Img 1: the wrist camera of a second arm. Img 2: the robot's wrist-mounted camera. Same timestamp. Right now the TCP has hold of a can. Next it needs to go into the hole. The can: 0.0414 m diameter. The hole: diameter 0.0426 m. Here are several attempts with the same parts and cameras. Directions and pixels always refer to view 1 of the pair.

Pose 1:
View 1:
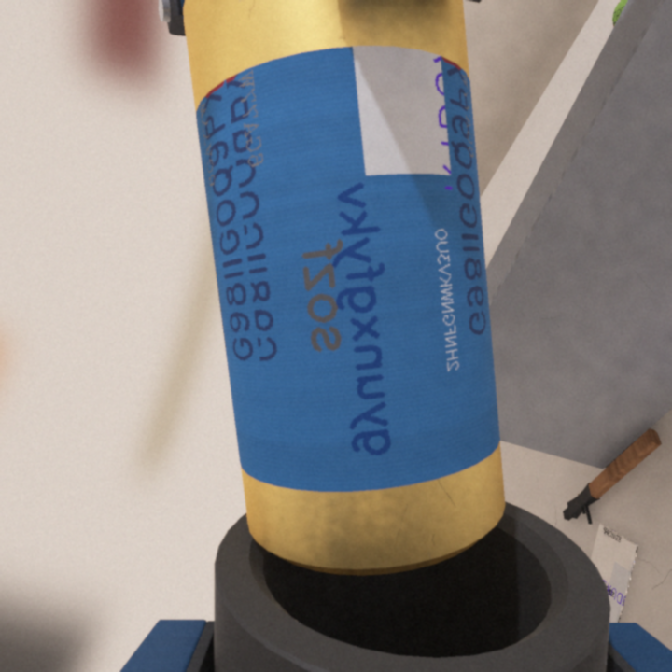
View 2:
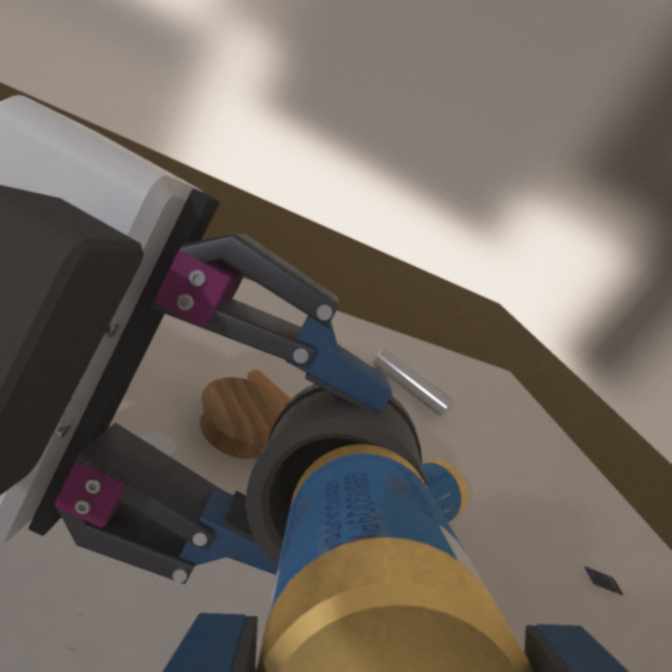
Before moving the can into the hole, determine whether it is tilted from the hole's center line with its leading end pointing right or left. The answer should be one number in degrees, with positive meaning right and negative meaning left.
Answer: 7.5
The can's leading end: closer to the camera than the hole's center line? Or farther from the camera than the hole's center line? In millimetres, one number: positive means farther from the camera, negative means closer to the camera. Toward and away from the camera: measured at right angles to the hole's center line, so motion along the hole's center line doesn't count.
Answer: 5.7

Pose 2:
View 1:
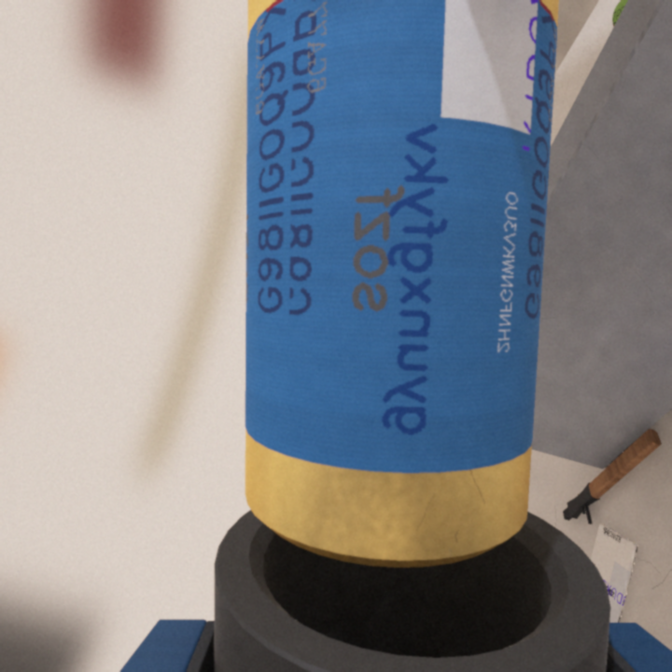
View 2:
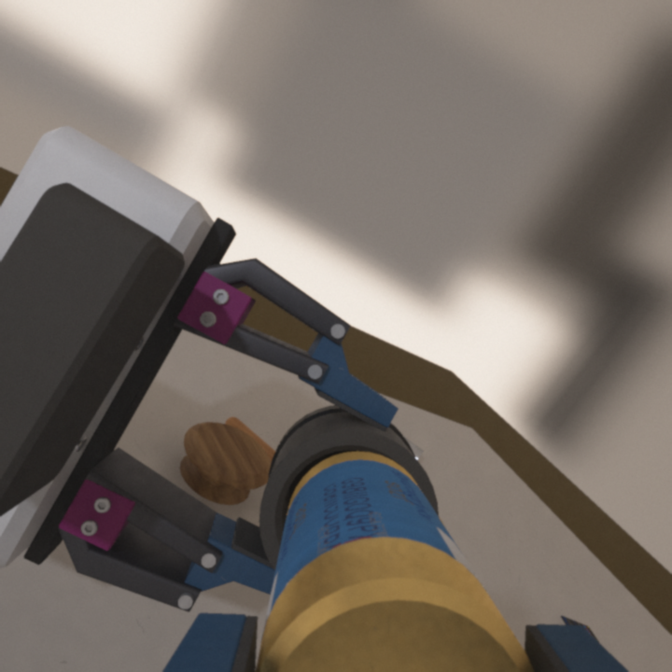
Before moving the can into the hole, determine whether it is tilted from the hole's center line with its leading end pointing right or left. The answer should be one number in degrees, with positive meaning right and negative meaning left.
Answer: 0.0

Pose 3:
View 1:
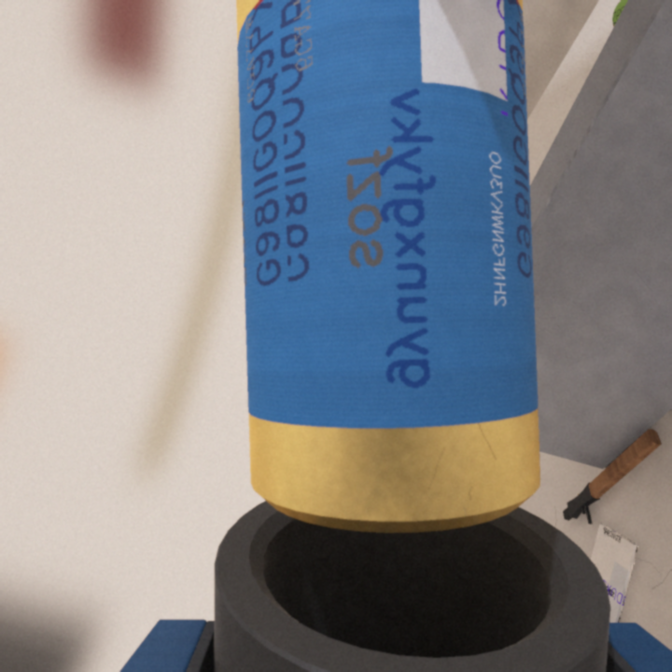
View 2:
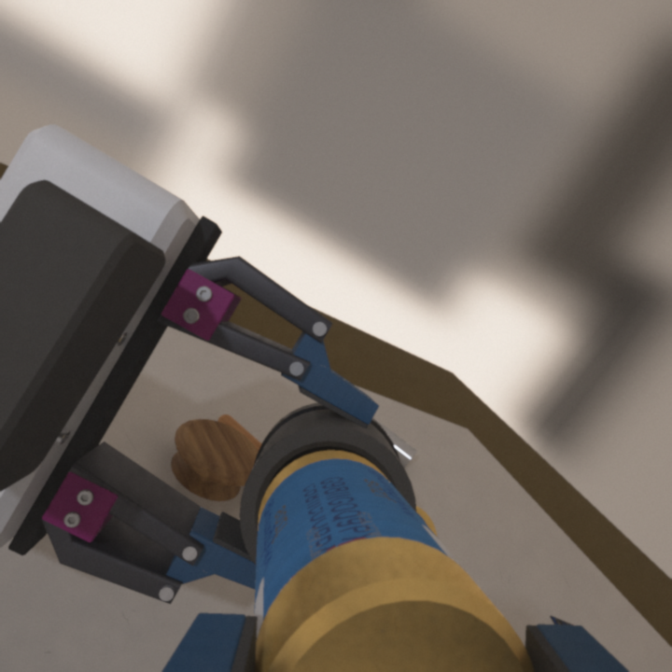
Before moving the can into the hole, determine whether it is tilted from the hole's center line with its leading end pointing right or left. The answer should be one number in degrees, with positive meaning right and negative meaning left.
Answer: 4.0
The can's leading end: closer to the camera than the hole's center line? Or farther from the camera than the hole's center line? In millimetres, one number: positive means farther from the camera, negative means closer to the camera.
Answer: -1.6
